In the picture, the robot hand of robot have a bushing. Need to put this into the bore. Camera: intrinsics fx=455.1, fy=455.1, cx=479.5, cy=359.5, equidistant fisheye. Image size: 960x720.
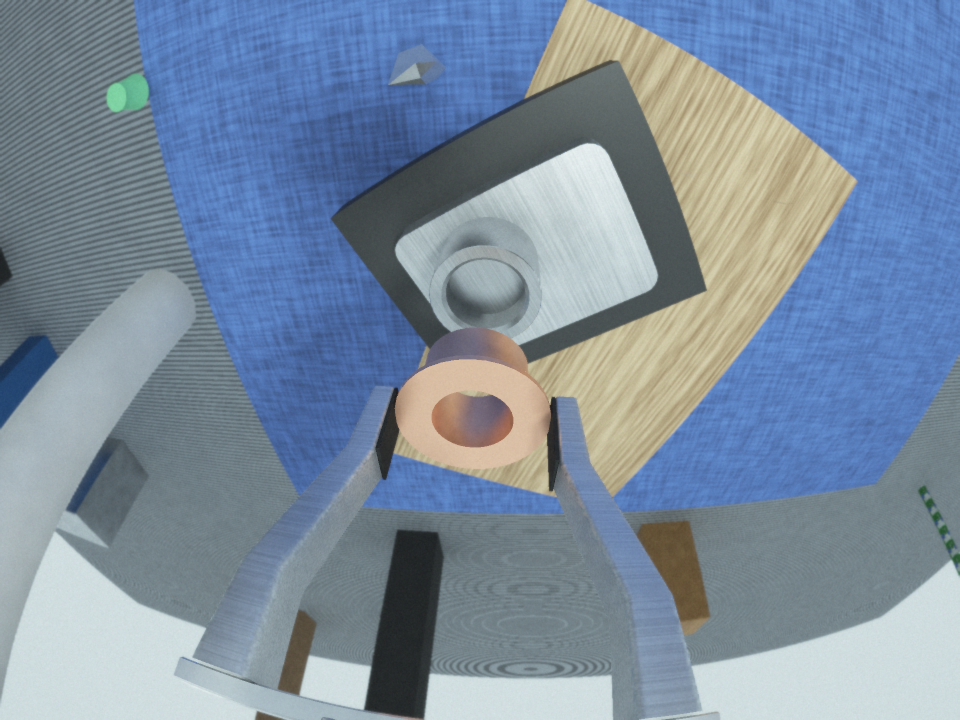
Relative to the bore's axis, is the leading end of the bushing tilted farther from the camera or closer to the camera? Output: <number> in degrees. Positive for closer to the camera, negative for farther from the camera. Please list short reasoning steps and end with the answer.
If it were straight, the bushing would be seen about 40° from end-on
It's seen about 40° from end-on
Its rear end leans 40 - 40 = 0°
So: 0
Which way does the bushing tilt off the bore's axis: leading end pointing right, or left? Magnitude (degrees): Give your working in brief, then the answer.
Leading end at [476, 369]
20 mm back along its center line: [473, 408]
If it were straight, that would be at [472, 408]
The difference has a component of 0.8 px right
At about 3.02 px/mm, that's 0.8 / 3.02 = 0.3 mm
Its rear end leans asin(0.3 / 20) = 1° that way, so its leading end points left
So: left, 1°
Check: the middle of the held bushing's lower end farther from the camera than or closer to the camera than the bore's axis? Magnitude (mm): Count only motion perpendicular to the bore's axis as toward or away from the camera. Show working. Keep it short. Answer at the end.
Leading end at [476, 369], bore at [485, 297]
Gap along the axis ≈ 63.4 mm
Pushed straight in, it lands at [485, 285]
Its miss has a component of 11.9 px closer to the camera
Scale that way ≈ 1.8 px/mm
Offset = 11.9 / 1.8 = 6.6 mm
So: closer, 6.6 mm
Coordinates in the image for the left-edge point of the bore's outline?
[445, 293]
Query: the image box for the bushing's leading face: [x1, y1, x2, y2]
[425, 327, 527, 406]
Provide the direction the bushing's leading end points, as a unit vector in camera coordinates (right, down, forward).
[0.05, -0.62, 0.78]
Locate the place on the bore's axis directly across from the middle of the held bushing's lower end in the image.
[476, 383]
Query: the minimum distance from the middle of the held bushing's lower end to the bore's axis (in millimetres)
6.6 mm
